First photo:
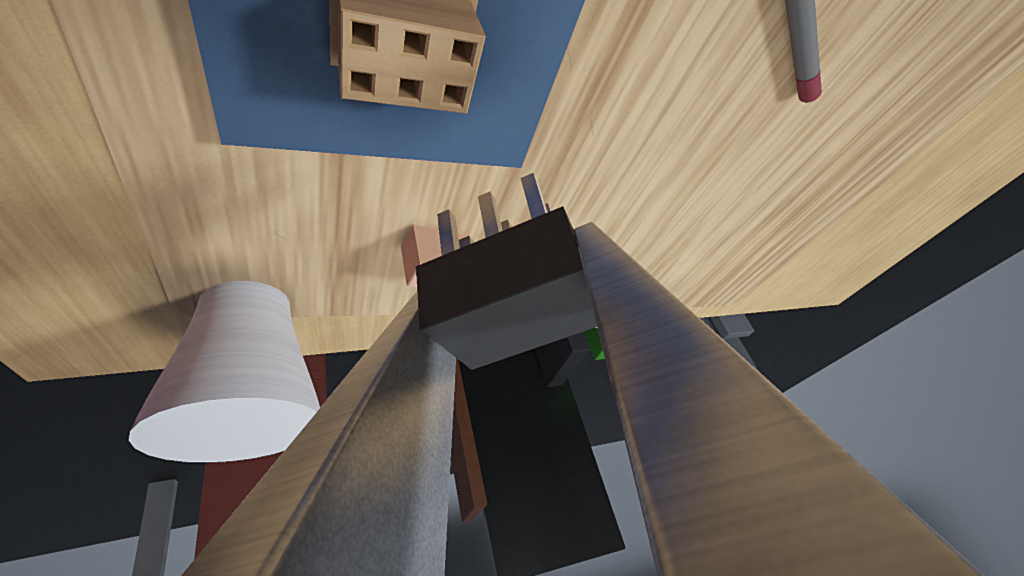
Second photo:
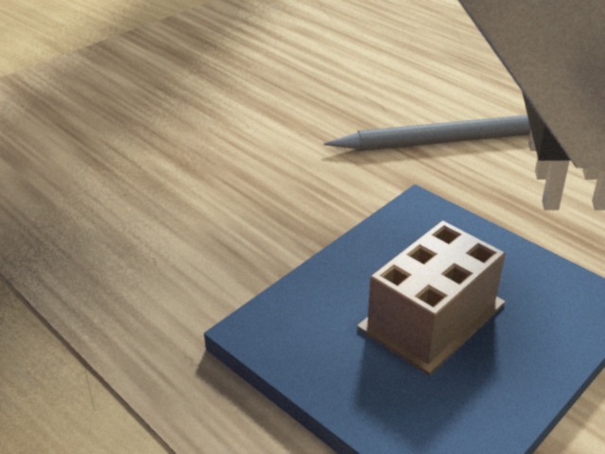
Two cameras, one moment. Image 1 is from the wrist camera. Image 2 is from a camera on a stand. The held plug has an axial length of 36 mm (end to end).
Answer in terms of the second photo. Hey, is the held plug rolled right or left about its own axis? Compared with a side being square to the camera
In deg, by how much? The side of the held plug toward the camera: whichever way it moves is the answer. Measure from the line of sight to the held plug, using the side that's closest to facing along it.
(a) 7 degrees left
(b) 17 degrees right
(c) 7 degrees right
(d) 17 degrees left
b

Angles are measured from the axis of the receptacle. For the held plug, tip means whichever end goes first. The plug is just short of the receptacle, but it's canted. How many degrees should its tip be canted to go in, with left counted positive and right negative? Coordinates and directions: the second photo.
+2°

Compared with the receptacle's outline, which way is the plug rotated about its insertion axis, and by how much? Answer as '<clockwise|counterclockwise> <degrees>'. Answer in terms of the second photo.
counterclockwise 39

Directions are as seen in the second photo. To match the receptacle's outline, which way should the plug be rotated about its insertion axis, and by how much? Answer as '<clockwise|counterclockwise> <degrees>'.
clockwise 39

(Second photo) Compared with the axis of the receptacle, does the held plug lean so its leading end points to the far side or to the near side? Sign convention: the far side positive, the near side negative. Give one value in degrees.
4

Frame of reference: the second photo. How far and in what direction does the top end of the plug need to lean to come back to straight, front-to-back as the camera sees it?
4° away from the camera

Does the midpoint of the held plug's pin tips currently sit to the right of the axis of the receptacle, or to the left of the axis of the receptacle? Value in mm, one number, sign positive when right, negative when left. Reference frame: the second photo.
28.1

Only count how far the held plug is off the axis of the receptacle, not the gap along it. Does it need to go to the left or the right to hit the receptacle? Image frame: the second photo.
left

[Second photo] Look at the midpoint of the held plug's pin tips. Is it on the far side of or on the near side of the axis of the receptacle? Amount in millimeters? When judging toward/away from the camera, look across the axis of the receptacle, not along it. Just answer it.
10.3 mm to the far side

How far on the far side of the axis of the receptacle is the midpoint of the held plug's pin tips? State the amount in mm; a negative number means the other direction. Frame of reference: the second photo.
10.3

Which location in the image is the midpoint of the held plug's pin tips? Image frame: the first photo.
(496, 212)

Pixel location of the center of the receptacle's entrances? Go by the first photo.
(412, 68)

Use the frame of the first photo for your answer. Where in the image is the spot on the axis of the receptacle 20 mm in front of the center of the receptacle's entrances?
(423, 115)

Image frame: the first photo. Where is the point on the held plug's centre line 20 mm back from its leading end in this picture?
(508, 269)

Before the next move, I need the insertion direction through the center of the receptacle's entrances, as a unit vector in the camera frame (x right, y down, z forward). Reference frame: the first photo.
[-0.24, -0.80, 0.54]

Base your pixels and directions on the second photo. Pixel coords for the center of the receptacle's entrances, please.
(439, 263)

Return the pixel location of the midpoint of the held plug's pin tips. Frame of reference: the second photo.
(566, 175)

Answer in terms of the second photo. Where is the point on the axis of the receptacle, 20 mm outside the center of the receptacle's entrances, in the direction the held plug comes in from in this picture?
(447, 207)

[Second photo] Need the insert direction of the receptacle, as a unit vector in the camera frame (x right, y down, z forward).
[0.01, 0.77, 0.63]

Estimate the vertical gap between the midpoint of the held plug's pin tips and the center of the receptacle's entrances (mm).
29.2

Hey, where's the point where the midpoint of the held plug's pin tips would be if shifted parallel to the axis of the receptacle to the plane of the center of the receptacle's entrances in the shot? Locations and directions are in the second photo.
(545, 260)

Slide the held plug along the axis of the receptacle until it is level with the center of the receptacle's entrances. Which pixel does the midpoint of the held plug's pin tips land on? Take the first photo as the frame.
(474, 144)
